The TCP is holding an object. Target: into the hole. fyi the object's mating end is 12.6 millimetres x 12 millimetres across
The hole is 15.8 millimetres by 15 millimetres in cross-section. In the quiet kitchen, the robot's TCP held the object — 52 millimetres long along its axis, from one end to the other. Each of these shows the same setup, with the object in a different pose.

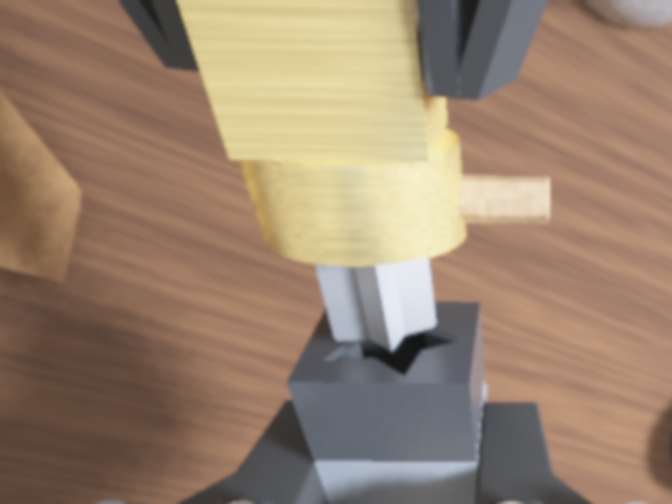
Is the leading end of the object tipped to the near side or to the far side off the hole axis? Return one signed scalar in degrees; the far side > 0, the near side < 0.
0
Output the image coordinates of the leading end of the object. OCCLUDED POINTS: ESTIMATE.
[384, 326]

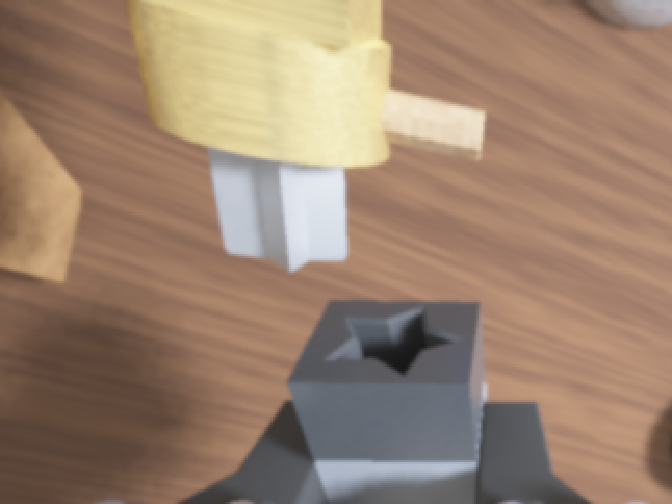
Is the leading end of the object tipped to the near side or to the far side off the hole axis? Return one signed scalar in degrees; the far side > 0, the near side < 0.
0
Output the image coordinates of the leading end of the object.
[287, 250]

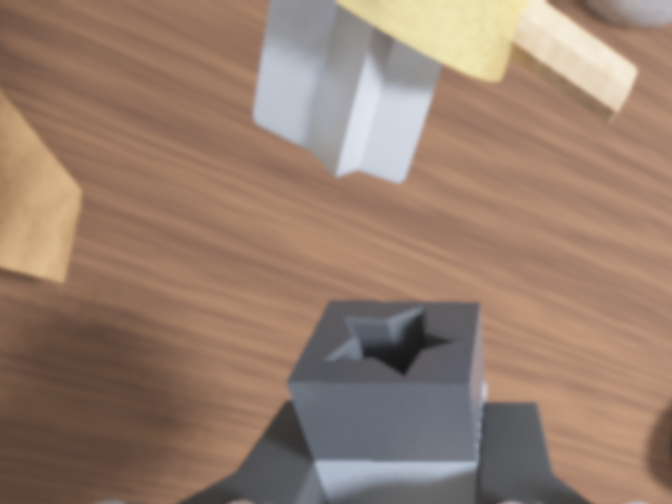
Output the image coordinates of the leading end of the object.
[331, 146]
